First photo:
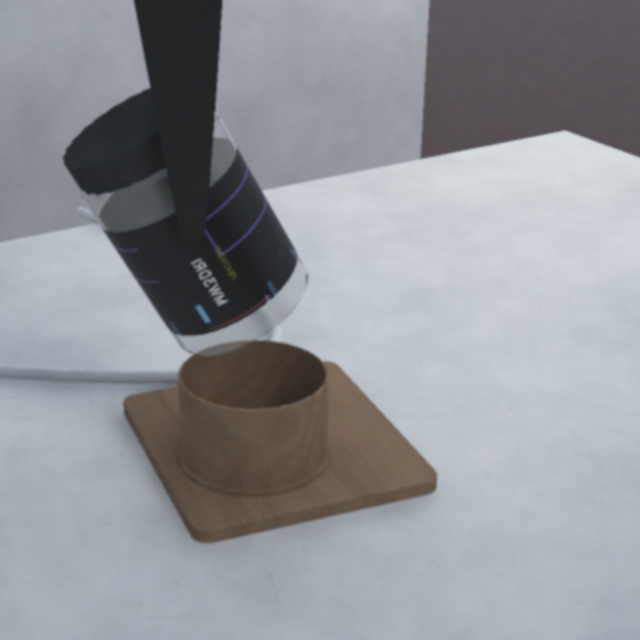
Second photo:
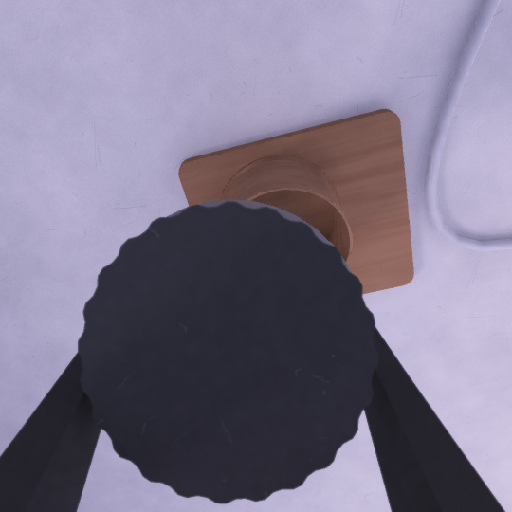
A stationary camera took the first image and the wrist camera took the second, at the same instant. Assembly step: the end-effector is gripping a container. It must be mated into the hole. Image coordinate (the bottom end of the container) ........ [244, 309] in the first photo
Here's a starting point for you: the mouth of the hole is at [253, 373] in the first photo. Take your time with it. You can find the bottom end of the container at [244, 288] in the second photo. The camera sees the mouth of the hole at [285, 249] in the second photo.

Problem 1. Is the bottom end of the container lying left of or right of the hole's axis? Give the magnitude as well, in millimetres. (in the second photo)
left, 19.2 mm
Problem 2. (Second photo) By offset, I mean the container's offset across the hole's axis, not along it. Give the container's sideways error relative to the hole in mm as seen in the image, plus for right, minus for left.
-19.2 mm
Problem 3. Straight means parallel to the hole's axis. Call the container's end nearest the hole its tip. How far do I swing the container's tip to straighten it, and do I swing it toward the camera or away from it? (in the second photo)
28°, toward the camera
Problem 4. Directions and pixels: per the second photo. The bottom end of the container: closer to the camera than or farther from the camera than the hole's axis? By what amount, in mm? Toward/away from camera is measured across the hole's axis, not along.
closer, 7.6 mm
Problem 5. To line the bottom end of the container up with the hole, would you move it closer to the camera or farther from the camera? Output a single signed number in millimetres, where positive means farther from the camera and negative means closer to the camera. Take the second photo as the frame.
7.6
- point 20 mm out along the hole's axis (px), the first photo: [253, 330]
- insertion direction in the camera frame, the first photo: [-0.02, 0.91, 0.42]
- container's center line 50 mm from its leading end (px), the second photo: [237, 312]
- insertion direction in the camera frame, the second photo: [-0.01, -0.46, 0.89]
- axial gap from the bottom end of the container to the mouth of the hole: 39.4 mm
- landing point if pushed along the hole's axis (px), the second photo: [244, 239]
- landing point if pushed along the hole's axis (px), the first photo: [245, 396]
